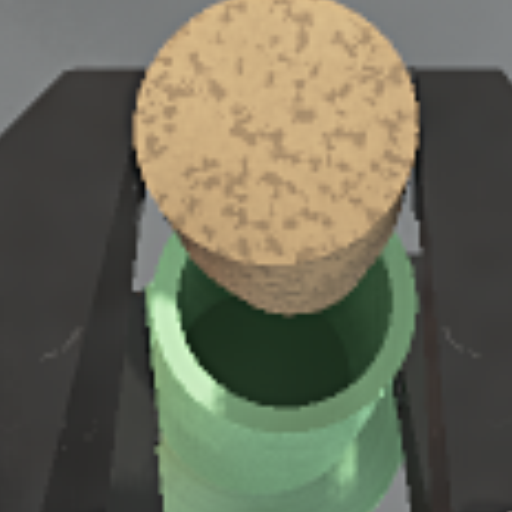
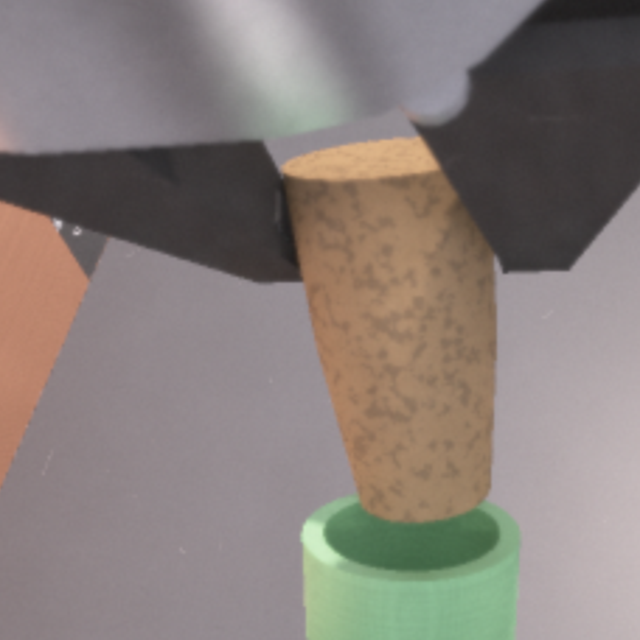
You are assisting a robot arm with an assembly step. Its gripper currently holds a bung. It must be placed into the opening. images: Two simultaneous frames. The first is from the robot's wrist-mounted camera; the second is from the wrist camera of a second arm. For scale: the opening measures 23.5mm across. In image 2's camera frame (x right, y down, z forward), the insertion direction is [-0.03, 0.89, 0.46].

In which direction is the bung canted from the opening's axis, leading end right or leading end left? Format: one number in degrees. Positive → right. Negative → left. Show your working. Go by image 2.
Leading end at [425, 491]
30 mm back along its center line: [399, 275]
If it were straight, that would be at [427, 271]
The difference has a component of 28.2 px left
At about 8.07 px/mm, that's 28.2 / 8.07 = 3.5 mm
Its tail end leans asin(3.5 / 30) = 7° that way, so its leading end points right
Final answer: 7

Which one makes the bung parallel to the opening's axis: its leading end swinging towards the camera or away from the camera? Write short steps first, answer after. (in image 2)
Leading end at [425, 491]
30 mm back along its center line: [399, 275]
If it were straight, that would be at [427, 271]
The difference has a component of 2.4 px towards the camera
At about 1.84 px/mm, that's 2.4 / 1.84 = 1.3 mm
Its tail end leans asin(1.3 / 30) = 2° that way, so its leading end points away from the camera
Final answer: Towards

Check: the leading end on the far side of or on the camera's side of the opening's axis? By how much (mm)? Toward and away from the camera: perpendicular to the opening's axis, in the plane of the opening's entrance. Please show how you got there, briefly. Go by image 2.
Image 2: leading end at [425, 491], opening at [412, 530]
Image 1: leading end at [293, 231], opening at [285, 298]
Let g be the gap along the axis, d the offset away from image 2's camera, and s the offset to the right in image 2
s ≈ 1.7 mm
In image 2 it looks 5.4 mm out along the axis: 0.9 g + 0.43 d = 5.4
In image 1 it looks 7.1 mm out along the axis: 0.24 g + 0.87 d + 0.43 s = 7.1
Solving: g = 2.9 mm, d = 6.5 mm
Final answer: Far side, 6.5 mm
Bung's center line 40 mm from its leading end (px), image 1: [278, 136]
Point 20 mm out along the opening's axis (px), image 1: [300, 250]
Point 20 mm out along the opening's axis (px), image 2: [412, 386]
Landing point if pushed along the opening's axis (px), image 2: [425, 510]
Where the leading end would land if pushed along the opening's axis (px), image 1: [291, 238]

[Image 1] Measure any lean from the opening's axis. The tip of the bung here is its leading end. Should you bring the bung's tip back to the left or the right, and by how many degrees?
The left, 5°

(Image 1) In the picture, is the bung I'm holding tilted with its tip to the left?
No
